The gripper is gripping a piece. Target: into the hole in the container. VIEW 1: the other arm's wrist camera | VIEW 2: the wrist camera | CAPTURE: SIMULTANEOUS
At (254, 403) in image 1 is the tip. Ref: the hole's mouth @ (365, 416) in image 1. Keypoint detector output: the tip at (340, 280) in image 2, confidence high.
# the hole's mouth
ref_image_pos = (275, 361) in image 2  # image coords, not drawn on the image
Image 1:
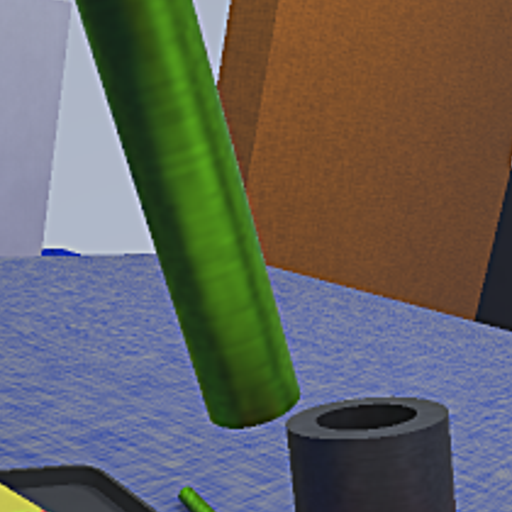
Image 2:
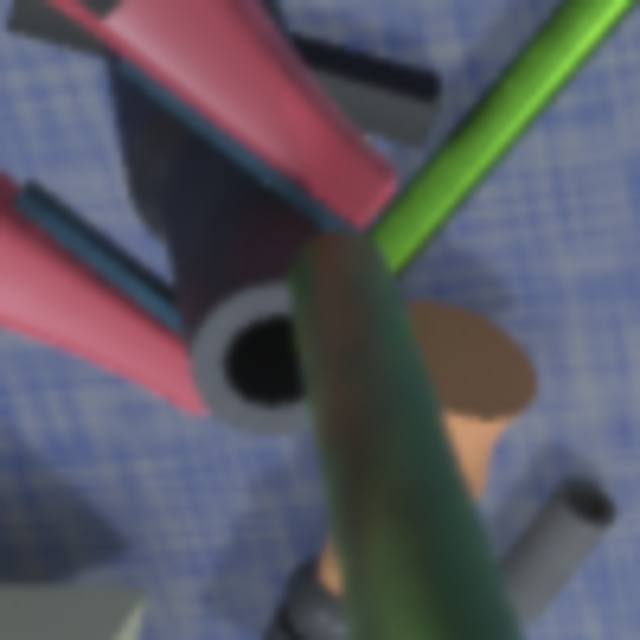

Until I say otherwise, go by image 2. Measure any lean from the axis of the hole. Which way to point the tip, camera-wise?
Toward the camera.
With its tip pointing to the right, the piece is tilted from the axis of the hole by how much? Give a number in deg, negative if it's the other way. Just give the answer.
1
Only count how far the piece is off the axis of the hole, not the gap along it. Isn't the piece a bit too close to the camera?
Yes
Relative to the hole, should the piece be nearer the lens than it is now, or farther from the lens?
Farther
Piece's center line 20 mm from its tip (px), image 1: (189, 185)
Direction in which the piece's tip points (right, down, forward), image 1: [0.29, 0.86, 0.42]
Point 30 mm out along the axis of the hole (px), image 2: (326, 561)
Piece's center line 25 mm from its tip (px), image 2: (358, 350)
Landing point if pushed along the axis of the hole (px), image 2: (335, 265)
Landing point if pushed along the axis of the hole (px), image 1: (257, 434)
